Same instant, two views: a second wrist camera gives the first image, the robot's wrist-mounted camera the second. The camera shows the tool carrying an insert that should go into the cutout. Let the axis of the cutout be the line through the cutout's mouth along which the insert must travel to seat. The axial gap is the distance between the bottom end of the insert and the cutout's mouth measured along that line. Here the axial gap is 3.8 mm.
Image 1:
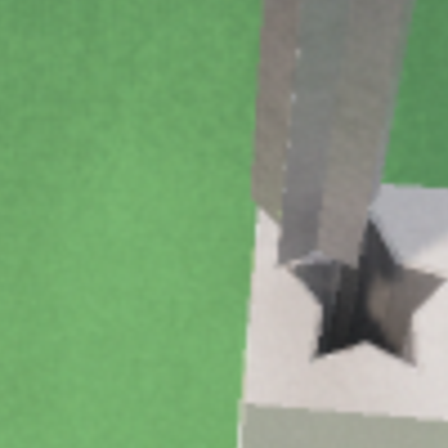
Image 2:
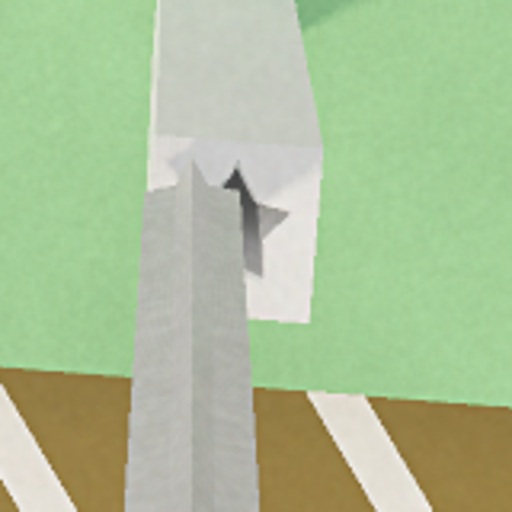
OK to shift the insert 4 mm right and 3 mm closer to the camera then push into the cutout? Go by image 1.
Not yet. Turn the insert 5 degrees clockwise, as seen from its tail end. Then make that move, and slide it straight in.
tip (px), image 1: [314, 216]
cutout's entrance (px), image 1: [368, 295]
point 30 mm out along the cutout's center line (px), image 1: [413, 82]
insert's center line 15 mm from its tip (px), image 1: [328, 111]
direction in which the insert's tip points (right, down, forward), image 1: [0.00, 0.53, 0.85]
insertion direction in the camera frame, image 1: [-0.01, 0.53, 0.85]
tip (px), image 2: [192, 207]
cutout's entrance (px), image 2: [232, 229]
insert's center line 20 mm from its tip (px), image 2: [192, 334]
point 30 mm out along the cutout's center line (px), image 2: [245, 436]
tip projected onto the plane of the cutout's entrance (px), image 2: [191, 186]
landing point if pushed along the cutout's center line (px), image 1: [311, 239]
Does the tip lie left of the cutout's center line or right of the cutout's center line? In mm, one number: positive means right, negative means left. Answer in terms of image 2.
-3
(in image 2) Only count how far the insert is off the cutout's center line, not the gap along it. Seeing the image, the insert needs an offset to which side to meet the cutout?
The right
